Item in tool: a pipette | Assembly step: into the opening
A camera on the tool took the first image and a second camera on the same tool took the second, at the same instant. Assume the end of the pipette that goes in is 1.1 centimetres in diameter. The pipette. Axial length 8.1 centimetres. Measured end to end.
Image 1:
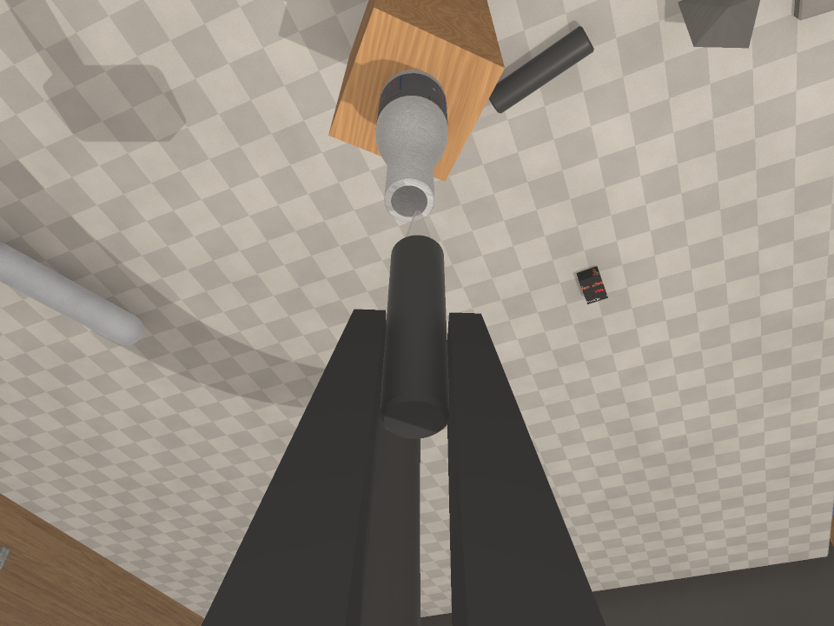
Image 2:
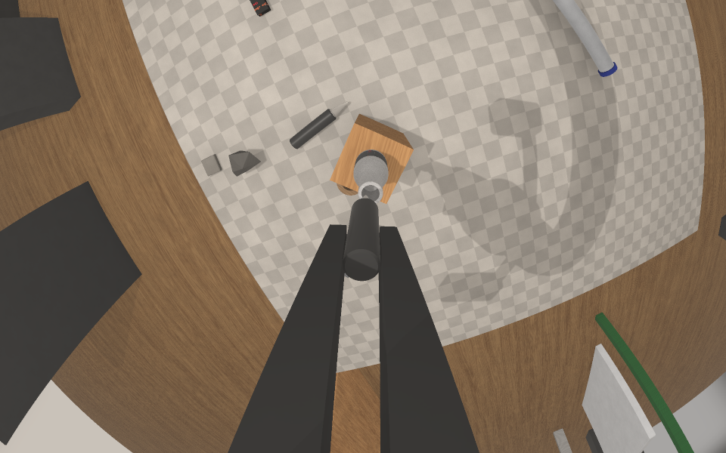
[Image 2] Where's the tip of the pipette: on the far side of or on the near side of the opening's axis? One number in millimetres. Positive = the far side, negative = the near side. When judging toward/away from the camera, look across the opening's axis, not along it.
0.0
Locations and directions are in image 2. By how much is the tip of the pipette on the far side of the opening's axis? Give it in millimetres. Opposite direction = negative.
0.0
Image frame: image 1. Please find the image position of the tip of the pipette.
(418, 213)
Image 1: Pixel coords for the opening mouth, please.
(409, 201)
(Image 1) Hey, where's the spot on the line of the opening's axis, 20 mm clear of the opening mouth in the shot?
(407, 237)
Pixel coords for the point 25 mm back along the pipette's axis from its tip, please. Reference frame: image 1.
(417, 261)
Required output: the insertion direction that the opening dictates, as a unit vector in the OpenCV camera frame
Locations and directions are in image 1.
[0.01, -0.67, 0.74]
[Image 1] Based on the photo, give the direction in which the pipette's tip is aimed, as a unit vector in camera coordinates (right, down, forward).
[0.01, -0.67, 0.74]
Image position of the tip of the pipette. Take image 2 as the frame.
(365, 196)
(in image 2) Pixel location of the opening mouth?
(370, 193)
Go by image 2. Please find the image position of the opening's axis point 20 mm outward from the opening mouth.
(370, 204)
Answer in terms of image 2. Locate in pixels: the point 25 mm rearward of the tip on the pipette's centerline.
(364, 212)
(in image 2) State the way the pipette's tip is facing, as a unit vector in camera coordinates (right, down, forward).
[0.03, -0.43, 0.90]
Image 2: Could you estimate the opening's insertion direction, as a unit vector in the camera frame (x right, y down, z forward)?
[0.03, -0.43, 0.90]
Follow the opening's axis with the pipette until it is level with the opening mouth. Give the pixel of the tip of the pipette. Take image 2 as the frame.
(365, 193)
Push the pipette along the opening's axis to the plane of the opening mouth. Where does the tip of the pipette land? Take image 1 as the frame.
(418, 202)
